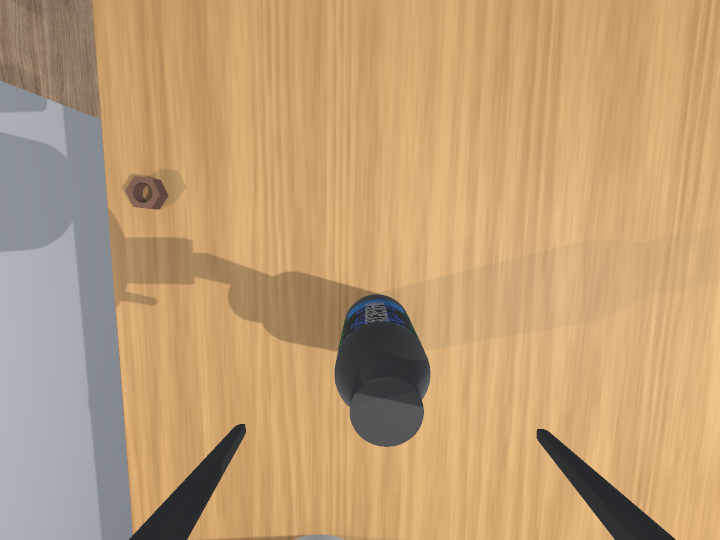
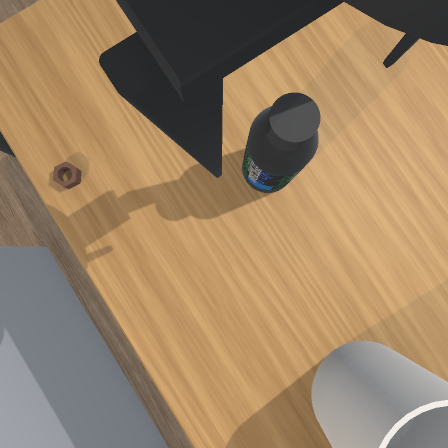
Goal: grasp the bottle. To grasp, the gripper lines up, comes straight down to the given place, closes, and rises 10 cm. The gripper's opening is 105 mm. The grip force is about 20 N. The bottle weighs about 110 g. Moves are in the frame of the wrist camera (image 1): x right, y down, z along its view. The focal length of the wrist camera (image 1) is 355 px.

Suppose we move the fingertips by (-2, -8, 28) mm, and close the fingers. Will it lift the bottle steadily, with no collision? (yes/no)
yes
